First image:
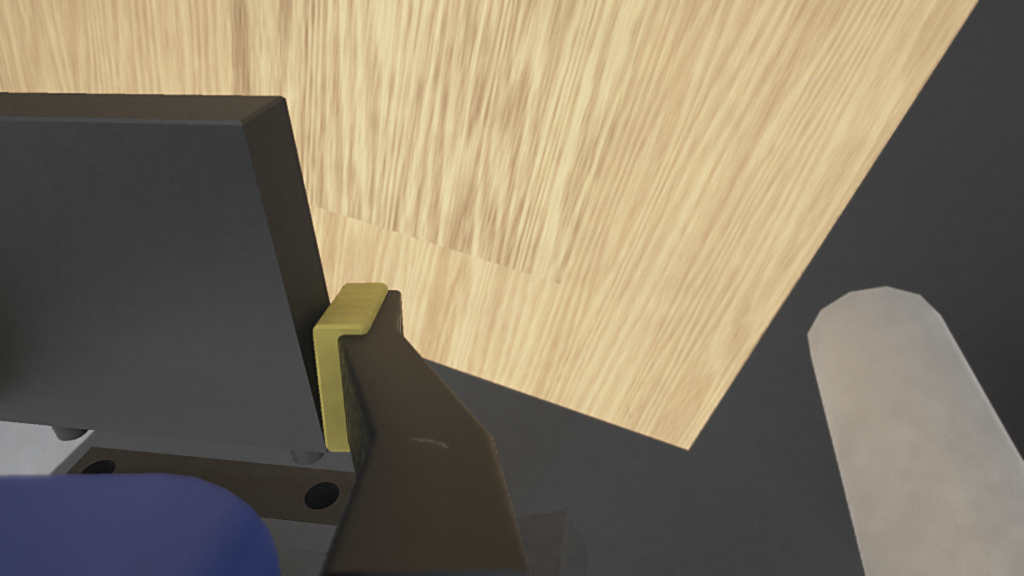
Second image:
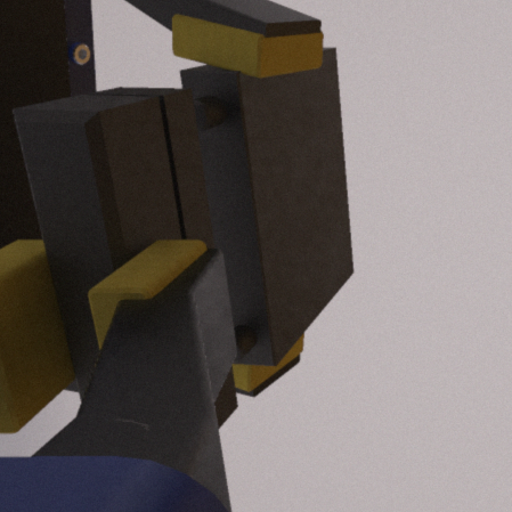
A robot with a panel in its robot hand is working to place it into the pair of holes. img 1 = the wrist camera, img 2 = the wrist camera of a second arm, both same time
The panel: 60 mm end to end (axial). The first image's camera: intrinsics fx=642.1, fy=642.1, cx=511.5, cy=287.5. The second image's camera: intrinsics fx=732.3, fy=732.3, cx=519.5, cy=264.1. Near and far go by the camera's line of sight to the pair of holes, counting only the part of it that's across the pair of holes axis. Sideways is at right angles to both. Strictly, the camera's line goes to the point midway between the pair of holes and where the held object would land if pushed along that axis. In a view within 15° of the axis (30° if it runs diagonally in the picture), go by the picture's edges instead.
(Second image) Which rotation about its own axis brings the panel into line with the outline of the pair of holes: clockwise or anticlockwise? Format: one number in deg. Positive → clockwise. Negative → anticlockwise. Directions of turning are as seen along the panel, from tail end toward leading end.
0
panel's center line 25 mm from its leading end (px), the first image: x=141, y=328
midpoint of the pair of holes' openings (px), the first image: x=206, y=483
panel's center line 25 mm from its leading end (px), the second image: x=269, y=203
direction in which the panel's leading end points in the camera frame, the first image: [0.03, 0.85, 0.53]
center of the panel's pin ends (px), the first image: x=189, y=443
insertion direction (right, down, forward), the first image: [0.04, 0.85, 0.53]
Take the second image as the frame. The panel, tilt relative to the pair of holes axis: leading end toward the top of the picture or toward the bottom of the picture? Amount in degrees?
0°
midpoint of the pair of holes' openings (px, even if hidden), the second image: x=183, y=259
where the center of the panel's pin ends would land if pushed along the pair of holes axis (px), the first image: x=205, y=483
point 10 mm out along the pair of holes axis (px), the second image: x=212, y=240
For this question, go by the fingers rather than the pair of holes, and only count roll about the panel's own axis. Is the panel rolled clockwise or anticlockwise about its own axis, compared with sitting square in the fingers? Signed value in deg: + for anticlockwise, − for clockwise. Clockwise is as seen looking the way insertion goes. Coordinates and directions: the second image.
-10
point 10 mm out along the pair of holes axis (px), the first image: x=190, y=444
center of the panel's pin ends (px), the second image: x=213, y=241
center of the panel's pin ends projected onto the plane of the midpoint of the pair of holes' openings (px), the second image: x=183, y=260
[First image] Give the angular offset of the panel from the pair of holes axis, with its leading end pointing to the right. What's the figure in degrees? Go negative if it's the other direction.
0
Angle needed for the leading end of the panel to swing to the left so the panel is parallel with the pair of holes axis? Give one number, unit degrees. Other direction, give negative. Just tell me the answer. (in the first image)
0
